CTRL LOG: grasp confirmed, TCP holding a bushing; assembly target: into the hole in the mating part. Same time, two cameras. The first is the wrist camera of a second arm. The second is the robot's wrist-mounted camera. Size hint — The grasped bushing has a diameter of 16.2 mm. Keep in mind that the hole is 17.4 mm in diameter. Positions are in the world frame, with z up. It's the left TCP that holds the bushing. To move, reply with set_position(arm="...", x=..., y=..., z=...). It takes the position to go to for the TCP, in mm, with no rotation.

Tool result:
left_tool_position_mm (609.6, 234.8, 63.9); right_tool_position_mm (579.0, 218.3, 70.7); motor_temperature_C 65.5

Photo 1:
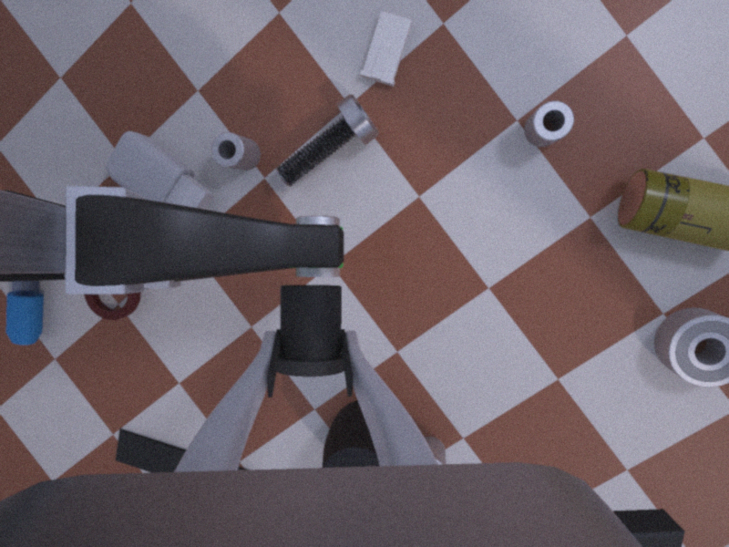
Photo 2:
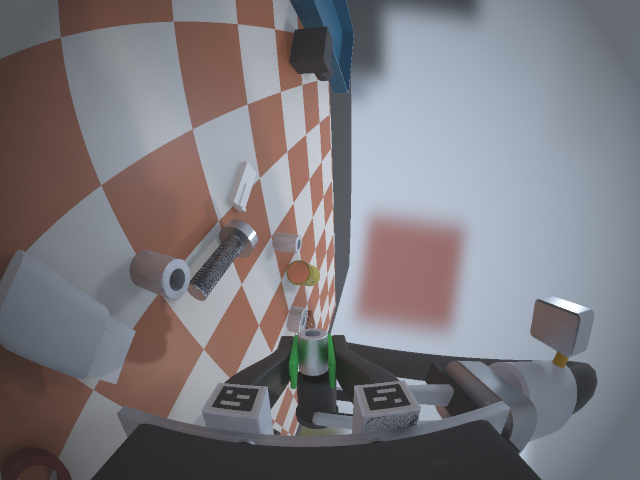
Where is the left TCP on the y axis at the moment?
234.8
